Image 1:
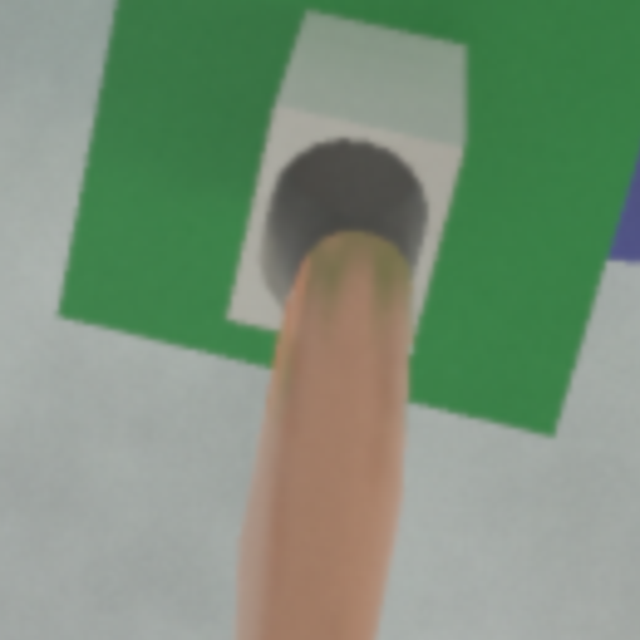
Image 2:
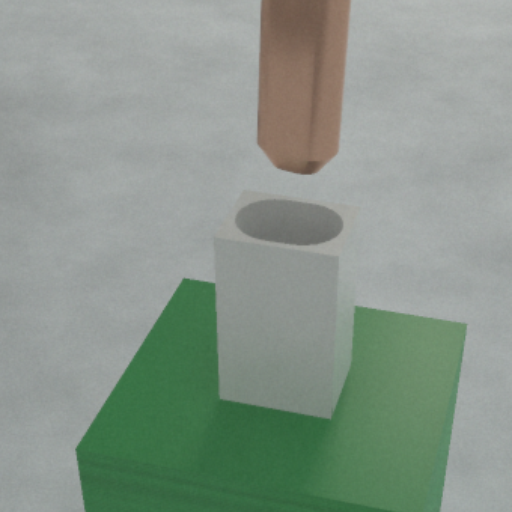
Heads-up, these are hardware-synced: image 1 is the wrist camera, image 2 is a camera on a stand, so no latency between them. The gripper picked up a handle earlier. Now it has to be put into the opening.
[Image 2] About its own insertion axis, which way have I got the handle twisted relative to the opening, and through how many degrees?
Clockwise, through 9 degrees.

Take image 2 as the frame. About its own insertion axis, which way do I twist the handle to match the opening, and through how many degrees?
Counterclockwise, through 9 degrees.

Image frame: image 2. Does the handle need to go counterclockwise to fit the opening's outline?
Yes

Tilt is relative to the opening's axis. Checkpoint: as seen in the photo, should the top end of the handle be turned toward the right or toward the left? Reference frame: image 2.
left

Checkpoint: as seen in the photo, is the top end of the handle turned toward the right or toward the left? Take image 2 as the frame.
right

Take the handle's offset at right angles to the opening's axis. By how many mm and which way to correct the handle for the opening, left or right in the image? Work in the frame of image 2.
1.2 mm left

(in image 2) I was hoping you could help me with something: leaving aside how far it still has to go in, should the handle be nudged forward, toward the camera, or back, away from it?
forward

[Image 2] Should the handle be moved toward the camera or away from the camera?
toward the camera
